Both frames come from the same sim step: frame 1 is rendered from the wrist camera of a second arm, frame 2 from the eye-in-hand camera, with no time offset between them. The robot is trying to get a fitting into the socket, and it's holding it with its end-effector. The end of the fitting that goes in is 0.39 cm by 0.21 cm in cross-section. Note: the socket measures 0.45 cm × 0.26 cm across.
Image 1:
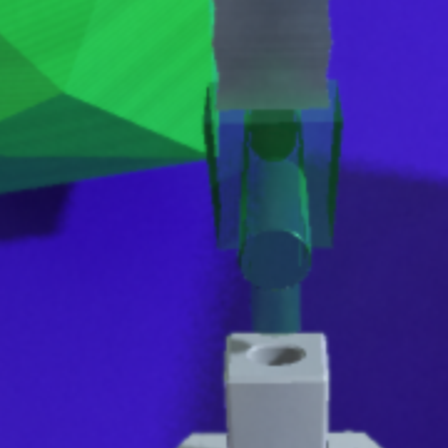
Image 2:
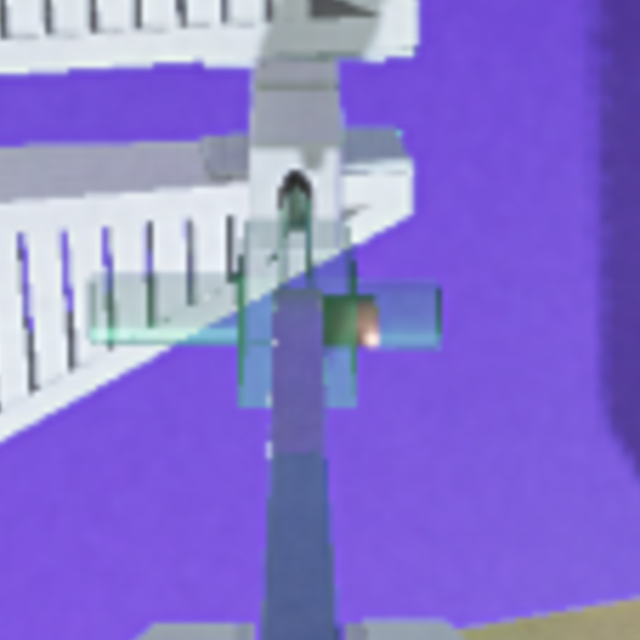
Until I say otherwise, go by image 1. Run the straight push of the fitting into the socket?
Yes. It's lined up and straight, so slide it straight in.

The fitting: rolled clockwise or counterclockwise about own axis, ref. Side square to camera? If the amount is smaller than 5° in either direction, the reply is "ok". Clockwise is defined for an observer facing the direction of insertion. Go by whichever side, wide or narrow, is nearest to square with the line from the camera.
ok
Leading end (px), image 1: (275, 329)
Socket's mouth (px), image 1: (276, 354)
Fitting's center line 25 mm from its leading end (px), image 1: (271, 5)
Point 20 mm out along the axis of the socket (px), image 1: (272, 119)
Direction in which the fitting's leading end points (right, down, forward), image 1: [0.01, 0.78, 0.63]
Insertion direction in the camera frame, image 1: [0.01, 0.78, 0.63]
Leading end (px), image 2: (296, 214)
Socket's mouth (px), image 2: (296, 200)
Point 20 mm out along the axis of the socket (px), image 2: (297, 333)
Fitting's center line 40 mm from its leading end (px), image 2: (298, 535)
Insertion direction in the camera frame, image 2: [-0.01, -0.52, 0.86]
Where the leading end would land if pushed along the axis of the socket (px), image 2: (296, 200)
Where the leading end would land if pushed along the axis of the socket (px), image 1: (276, 354)

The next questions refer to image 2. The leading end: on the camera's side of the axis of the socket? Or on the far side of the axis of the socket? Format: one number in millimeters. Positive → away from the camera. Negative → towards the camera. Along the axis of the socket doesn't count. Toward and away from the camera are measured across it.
0.0
